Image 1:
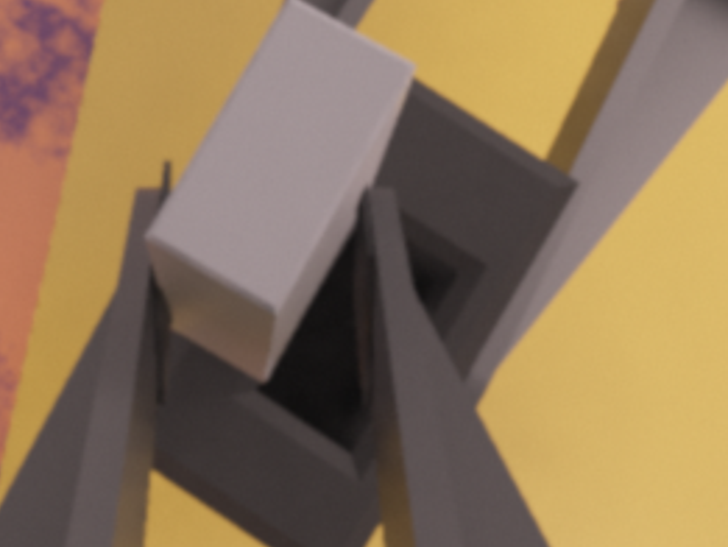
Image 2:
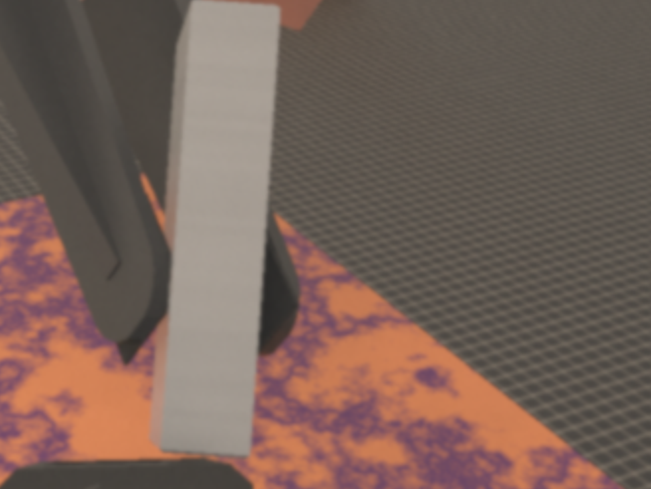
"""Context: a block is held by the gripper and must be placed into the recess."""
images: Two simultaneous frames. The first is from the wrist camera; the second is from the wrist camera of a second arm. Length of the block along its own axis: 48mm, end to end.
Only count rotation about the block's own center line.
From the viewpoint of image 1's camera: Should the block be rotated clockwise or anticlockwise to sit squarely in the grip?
Anticlockwise
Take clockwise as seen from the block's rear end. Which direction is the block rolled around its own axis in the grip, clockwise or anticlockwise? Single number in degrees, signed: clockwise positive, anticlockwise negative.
30
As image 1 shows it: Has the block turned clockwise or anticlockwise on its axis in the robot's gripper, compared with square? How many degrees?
Clockwise, 30 degrees
